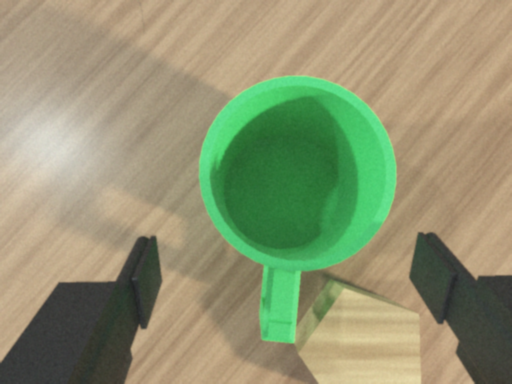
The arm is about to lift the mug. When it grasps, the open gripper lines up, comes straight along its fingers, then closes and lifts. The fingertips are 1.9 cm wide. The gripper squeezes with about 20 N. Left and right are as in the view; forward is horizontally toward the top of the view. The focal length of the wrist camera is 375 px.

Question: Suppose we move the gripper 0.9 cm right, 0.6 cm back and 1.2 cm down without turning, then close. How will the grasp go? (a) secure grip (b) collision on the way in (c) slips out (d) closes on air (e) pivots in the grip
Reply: a

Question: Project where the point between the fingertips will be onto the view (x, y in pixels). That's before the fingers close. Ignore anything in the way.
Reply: [306, 269]

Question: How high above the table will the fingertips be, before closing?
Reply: 6.0 cm

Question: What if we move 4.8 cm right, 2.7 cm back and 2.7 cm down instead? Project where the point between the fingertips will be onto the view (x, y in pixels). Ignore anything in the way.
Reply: [395, 317]

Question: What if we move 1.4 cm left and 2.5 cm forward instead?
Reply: [246, 187]

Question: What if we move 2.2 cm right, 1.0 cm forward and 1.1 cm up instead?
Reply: [357, 229]

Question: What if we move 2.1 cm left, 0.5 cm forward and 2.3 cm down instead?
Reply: [231, 241]
